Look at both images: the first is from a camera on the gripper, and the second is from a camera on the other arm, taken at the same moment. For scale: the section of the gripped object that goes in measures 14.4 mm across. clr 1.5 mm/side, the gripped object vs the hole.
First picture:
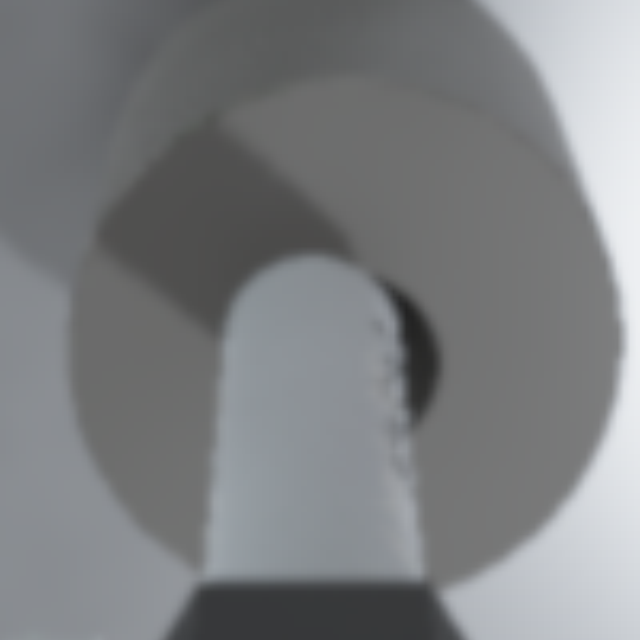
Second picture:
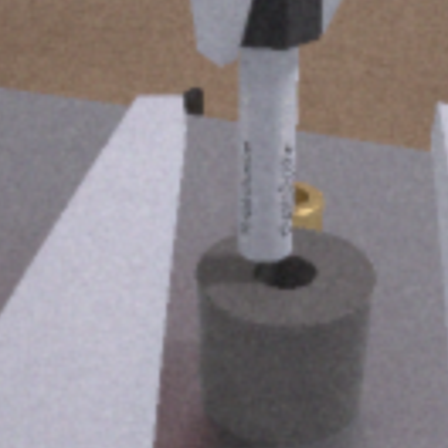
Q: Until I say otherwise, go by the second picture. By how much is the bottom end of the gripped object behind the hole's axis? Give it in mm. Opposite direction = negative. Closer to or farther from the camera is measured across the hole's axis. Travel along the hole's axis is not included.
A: 1.5

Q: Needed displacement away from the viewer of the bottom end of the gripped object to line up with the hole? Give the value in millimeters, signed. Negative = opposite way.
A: -1.5

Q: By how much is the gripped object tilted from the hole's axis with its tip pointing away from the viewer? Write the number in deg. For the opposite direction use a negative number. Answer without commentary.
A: 0
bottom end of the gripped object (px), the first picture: (311, 340)
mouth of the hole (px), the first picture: (342, 368)
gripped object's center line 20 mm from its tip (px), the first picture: (312, 443)
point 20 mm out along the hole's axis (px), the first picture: (346, 469)
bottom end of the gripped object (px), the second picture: (264, 247)
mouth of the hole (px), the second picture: (285, 271)
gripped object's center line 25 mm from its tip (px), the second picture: (266, 165)
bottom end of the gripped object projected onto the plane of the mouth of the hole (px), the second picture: (264, 267)
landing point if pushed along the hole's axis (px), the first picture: (311, 311)

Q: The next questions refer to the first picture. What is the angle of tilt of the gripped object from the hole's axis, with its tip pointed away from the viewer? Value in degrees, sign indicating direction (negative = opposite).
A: 0
